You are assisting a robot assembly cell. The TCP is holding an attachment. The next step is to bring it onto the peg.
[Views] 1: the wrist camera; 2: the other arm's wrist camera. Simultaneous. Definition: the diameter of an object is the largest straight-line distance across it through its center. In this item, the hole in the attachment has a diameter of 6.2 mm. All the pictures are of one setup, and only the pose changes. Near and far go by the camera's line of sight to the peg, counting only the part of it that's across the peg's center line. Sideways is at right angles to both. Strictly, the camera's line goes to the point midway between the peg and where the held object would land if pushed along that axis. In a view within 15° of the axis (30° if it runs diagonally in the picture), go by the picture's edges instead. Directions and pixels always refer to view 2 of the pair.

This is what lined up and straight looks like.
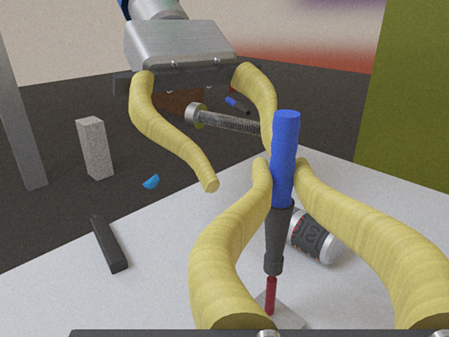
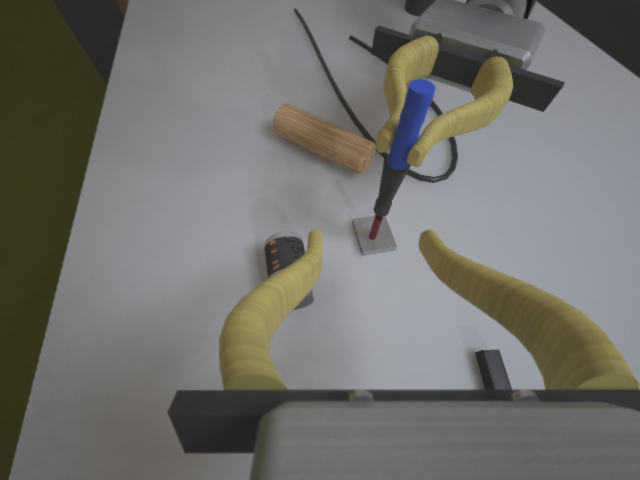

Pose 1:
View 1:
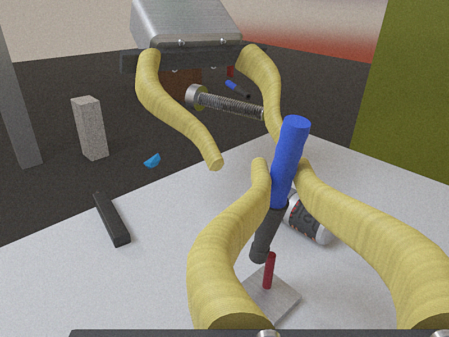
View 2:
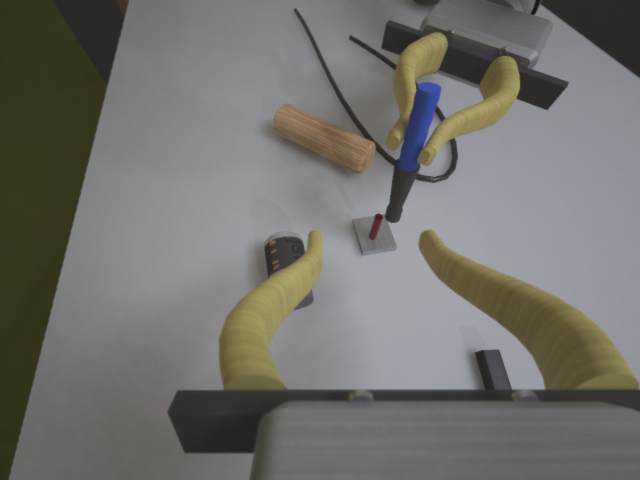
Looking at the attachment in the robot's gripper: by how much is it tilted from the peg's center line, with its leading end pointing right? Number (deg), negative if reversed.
+4

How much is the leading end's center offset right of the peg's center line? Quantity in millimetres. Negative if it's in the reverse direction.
+8.7

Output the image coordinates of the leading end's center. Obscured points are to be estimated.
[392, 217]

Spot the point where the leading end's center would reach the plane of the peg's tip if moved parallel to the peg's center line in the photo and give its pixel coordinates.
[391, 218]
